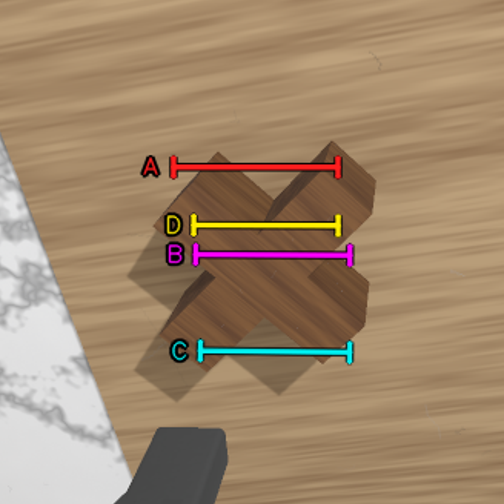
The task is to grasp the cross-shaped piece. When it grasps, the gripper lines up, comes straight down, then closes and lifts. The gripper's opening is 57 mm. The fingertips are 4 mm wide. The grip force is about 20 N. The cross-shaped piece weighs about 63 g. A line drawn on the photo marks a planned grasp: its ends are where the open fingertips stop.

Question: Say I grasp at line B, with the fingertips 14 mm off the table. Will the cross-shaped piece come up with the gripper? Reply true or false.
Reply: true
